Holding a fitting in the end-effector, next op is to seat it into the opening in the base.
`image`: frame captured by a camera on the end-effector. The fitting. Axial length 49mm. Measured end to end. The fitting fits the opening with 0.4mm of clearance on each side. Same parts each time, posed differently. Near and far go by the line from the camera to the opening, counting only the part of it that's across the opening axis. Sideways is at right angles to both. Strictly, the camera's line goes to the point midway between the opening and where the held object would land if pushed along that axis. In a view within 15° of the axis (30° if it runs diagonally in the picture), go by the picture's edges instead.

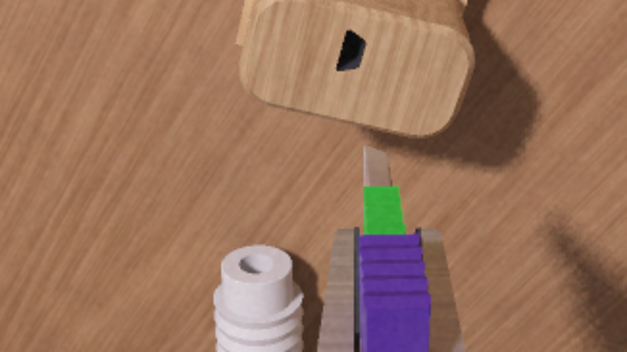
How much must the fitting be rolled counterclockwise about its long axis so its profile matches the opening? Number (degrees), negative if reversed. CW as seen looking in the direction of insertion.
-15
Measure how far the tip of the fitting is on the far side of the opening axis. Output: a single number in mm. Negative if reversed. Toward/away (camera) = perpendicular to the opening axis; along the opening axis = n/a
1
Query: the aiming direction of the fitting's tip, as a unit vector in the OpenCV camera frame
[0.00, -0.48, 0.88]
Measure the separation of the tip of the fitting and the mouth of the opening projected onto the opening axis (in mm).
48

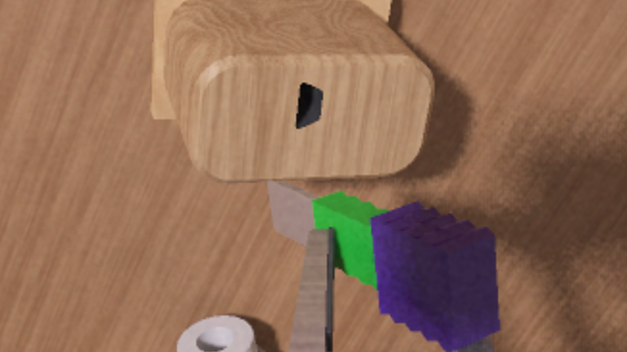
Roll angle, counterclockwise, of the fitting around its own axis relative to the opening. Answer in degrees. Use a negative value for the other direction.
8
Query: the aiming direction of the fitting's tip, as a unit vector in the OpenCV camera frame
[-0.54, -0.22, 0.81]
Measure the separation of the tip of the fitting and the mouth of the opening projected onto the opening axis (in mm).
27

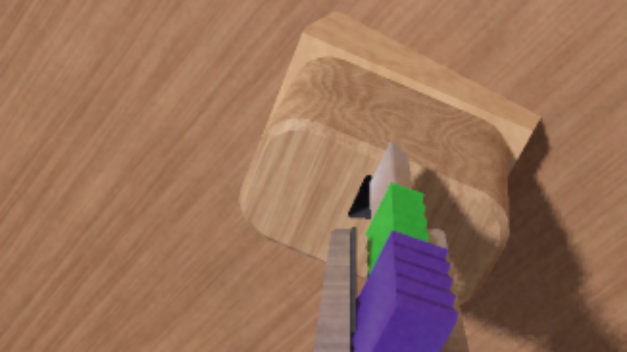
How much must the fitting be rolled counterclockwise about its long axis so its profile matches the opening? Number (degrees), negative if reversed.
0
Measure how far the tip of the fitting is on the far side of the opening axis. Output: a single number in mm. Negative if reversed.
-13
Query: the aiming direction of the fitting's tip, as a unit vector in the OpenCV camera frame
[0.03, -0.50, 0.87]
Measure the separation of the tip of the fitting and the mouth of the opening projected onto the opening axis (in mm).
9

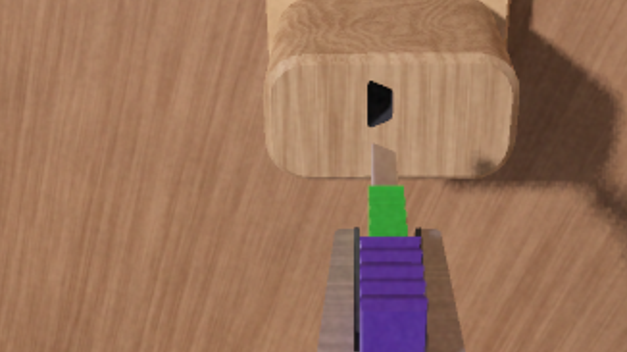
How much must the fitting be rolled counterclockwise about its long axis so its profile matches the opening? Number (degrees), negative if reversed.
0
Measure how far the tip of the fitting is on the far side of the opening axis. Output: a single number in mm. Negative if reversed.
0
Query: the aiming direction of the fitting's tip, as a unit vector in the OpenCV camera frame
[0.03, -0.50, 0.87]
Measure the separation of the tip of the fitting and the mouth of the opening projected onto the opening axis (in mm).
25
